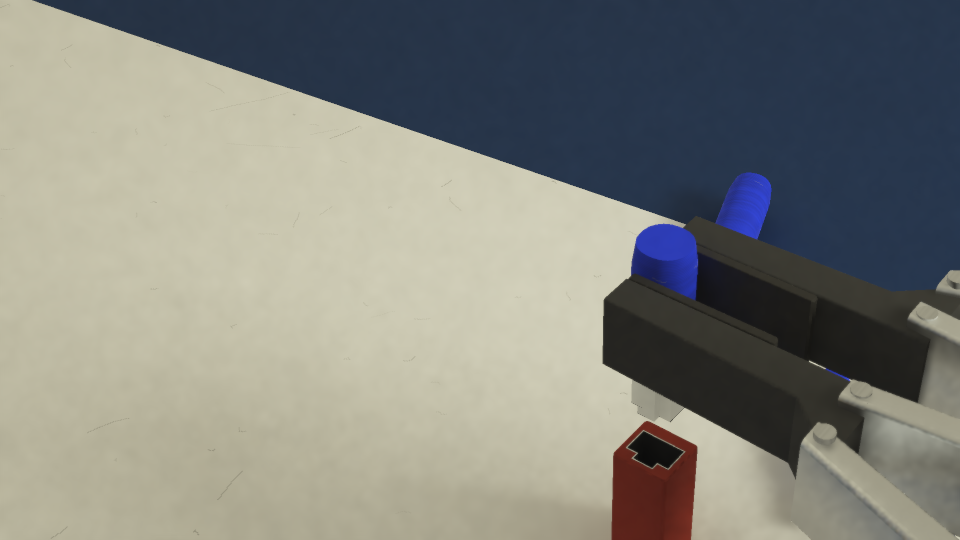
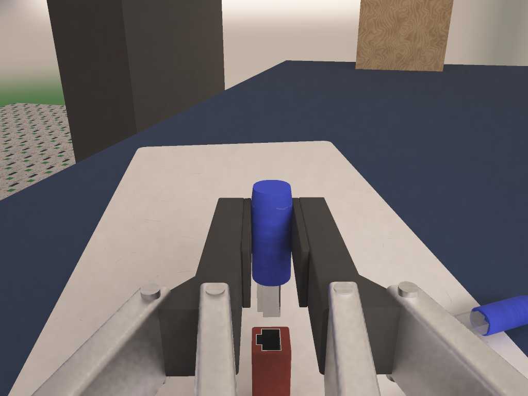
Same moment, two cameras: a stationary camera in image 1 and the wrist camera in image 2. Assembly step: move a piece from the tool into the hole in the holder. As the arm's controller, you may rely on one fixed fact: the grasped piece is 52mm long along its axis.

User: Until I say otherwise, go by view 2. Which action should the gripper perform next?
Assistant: It's lined up and straight, so slide it straight in.

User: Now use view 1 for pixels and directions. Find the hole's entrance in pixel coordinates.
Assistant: (655,449)

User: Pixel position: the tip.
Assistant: (657,405)

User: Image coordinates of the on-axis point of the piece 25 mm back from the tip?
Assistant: (661,330)

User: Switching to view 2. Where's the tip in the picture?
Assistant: (271,308)

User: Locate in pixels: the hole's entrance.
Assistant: (270,339)

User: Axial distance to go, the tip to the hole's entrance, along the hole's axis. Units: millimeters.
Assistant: 15.7 mm

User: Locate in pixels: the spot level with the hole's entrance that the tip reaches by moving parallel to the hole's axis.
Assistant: (270,339)

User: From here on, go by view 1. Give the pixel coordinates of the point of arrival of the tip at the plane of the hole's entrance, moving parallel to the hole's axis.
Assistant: (655,449)
